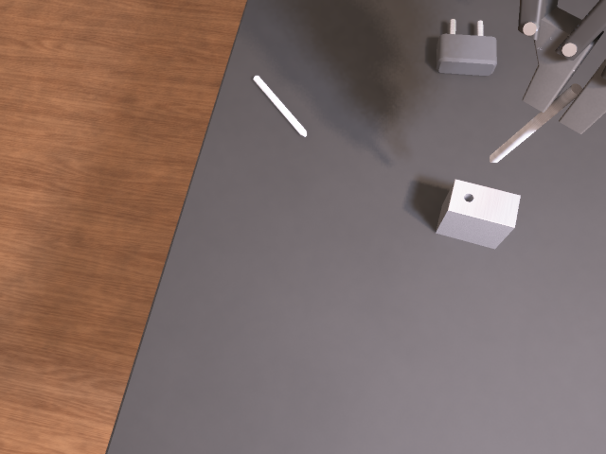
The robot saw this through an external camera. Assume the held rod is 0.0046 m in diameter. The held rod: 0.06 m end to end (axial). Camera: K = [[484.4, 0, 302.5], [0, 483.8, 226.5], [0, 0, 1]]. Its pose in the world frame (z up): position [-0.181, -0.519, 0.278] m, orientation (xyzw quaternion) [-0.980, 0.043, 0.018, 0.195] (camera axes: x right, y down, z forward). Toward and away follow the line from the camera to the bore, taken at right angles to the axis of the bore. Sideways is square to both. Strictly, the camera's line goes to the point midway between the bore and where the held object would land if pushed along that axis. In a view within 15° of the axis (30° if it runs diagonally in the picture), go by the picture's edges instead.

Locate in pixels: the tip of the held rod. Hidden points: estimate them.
(491, 160)
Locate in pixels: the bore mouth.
(468, 197)
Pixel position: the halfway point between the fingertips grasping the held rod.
(557, 108)
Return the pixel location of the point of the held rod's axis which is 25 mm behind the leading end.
(521, 135)
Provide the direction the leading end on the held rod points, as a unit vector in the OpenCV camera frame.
[-0.16, 0.31, 0.94]
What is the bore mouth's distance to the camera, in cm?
28.1 cm
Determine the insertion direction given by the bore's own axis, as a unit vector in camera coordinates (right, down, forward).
[0.05, 0.38, 0.92]
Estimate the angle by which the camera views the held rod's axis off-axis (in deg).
39.5
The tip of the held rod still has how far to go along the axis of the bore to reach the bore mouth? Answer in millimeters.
34.9 mm
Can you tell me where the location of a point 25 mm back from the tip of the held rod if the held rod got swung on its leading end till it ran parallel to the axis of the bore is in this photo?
(508, 131)
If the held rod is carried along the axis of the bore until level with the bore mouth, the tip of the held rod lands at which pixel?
(471, 193)
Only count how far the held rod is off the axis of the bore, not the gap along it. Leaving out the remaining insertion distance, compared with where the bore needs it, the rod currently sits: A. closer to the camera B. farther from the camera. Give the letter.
B
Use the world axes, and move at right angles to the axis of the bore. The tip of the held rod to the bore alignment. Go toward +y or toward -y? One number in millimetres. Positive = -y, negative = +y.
2.5
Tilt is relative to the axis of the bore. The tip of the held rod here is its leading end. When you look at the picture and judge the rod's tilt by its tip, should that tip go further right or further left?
The tip should go further right.
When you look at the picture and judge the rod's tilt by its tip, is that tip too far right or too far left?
The tip is too far left.
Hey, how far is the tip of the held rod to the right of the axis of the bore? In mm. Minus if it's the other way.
0.1
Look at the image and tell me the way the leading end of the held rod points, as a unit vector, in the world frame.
[-0.20, 0.09, -0.98]
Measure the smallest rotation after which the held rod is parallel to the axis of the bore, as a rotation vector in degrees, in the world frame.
[-5, -12, 0]
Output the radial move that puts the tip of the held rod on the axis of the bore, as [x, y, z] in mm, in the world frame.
[-2.1, -2.5, 0.0]
